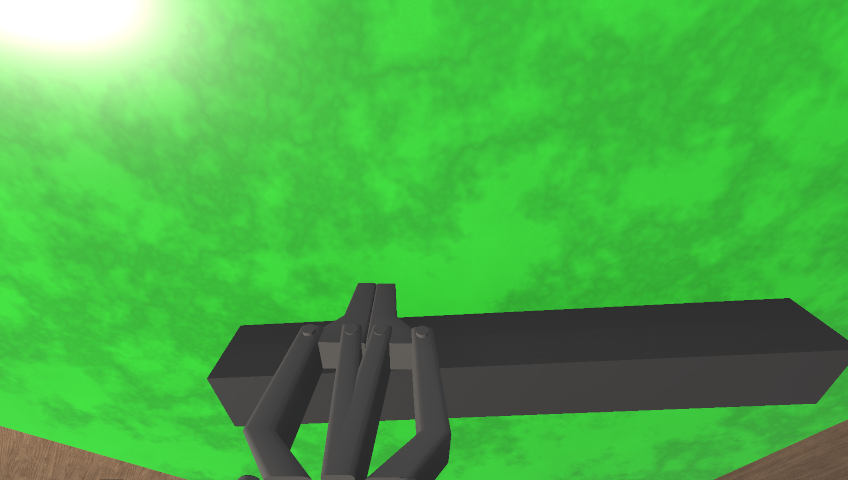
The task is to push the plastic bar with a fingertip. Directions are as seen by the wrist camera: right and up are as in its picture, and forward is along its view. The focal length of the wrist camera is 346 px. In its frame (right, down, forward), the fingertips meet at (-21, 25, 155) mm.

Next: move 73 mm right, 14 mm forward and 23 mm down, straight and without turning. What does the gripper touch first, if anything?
The plastic bar

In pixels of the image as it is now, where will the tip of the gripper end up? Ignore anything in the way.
(531, 338)
